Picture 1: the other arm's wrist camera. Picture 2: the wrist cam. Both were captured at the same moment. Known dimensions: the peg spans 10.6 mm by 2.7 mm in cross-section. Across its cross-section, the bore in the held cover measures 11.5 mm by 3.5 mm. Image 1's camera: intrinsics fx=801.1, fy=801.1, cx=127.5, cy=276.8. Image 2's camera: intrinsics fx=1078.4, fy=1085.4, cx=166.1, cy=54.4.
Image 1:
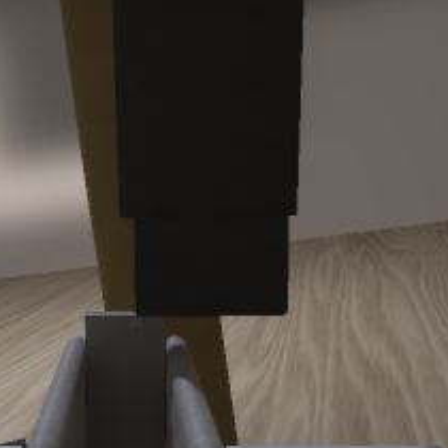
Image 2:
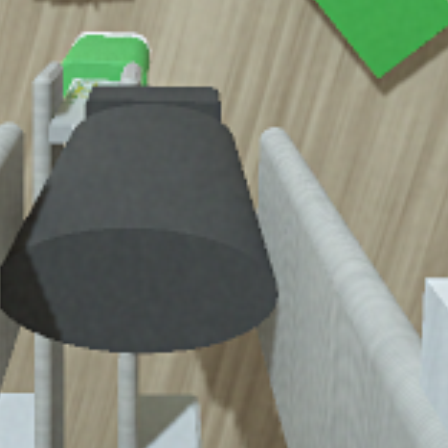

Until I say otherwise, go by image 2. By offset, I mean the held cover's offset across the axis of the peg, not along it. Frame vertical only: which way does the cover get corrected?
Toward the bottom
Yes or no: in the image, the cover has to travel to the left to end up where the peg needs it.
Yes
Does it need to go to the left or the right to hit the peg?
left
